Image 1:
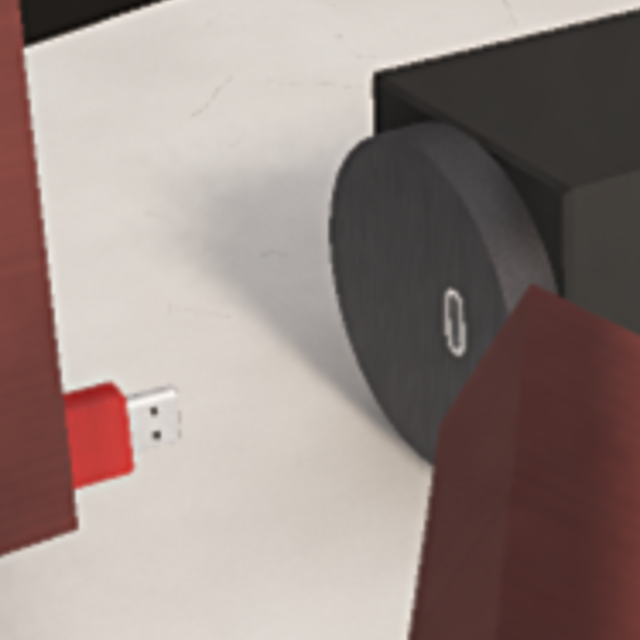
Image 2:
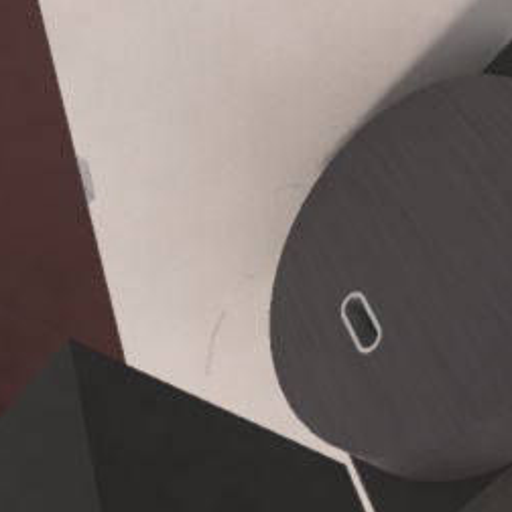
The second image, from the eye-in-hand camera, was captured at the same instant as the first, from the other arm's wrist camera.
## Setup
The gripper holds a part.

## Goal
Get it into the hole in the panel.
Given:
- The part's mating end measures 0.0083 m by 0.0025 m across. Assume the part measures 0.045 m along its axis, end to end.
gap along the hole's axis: 43 mm
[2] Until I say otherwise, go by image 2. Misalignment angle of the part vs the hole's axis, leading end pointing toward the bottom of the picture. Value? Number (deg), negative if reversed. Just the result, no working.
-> 5
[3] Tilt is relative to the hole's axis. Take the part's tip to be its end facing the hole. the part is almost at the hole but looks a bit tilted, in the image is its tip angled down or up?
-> its tip is angled down.
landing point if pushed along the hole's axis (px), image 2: x=360, y=321
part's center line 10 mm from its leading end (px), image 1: x=102, y=432
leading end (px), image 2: x=86, y=184
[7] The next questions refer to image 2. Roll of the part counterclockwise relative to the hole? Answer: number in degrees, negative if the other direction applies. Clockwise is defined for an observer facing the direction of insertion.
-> -1
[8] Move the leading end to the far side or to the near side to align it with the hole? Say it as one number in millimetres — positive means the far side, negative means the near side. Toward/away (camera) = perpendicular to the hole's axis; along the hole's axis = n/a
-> 0
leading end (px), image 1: x=176, y=412
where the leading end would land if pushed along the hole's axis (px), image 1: x=455, y=322
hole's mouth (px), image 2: x=360, y=321
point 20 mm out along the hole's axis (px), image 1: x=331, y=362
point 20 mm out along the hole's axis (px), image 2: x=237, y=260
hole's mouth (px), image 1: x=455, y=322
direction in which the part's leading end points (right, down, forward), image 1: [0.85, -0.22, 0.48]
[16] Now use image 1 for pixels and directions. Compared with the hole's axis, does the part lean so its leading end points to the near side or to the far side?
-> near side
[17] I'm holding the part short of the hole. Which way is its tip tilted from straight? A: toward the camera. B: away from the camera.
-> A
